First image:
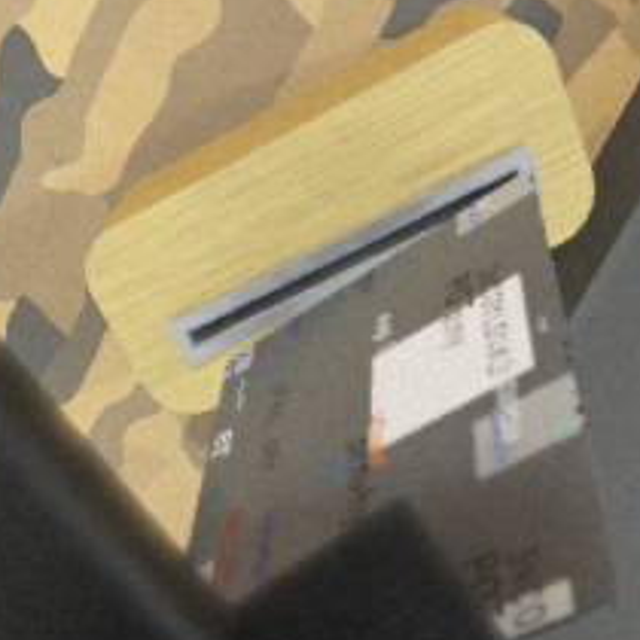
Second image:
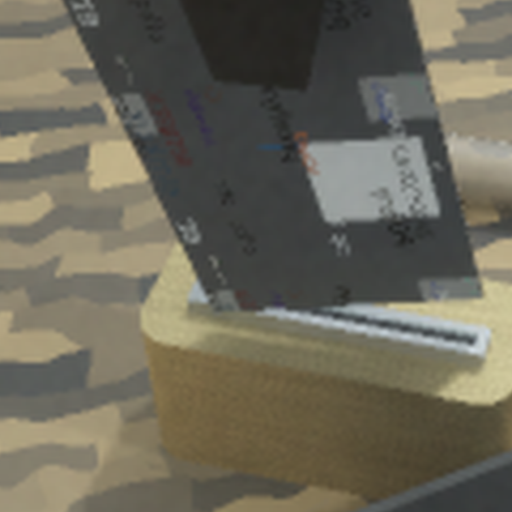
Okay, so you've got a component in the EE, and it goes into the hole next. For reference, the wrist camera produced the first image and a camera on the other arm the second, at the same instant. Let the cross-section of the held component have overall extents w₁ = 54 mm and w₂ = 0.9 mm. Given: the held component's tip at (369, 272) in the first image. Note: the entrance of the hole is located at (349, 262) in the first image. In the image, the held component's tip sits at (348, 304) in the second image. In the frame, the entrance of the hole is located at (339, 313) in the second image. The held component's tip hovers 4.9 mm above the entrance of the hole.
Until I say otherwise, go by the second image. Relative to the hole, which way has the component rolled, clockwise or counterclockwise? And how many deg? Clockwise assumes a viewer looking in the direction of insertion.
9.7° counterclockwise
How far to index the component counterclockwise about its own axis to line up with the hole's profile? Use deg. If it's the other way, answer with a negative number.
-9.7
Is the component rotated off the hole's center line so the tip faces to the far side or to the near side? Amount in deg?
6.1° to the far side
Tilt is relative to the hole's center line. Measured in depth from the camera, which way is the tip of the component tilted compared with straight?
Away from the camera
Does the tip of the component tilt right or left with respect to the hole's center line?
right
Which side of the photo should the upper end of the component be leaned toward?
The right.
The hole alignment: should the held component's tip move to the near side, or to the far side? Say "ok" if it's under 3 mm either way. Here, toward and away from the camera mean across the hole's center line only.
ok
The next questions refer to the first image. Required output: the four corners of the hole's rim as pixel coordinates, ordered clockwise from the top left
(189, 333), (516, 170), (521, 185), (196, 345)
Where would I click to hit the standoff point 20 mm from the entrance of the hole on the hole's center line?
(354, 300)
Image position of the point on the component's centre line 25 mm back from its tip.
(365, 361)
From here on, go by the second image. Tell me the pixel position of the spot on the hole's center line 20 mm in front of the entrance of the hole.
(336, 242)
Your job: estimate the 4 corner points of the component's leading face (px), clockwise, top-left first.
(221, 309), (477, 296), (477, 300), (221, 313)
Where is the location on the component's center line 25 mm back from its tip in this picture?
(318, 224)
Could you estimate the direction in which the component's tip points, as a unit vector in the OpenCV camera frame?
[0.12, 0.59, 0.80]
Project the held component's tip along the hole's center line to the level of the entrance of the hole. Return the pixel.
(348, 321)
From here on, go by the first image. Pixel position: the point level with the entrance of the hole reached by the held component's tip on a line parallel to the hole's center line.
(367, 264)
